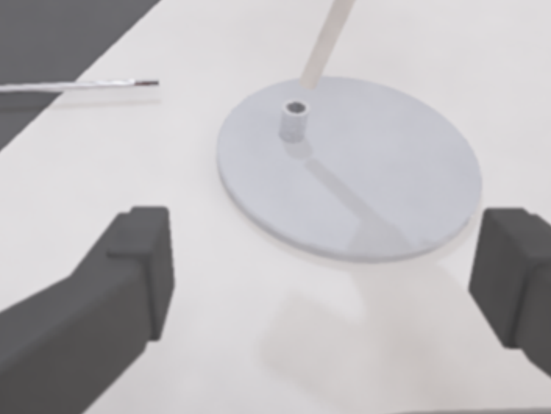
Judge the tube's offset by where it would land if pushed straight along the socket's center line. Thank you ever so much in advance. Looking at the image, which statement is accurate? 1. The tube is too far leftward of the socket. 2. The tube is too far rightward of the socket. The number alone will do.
2
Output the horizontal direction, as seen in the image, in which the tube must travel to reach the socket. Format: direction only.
left
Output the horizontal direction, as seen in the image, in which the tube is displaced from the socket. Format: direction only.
right
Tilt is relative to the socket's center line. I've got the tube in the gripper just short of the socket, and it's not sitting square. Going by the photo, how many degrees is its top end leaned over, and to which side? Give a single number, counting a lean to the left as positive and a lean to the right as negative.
-14°
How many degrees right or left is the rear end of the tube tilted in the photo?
14° right.
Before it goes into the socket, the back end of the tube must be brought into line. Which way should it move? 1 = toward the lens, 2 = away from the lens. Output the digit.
1
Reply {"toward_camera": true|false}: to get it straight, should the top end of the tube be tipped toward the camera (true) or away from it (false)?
{"toward_camera": true}
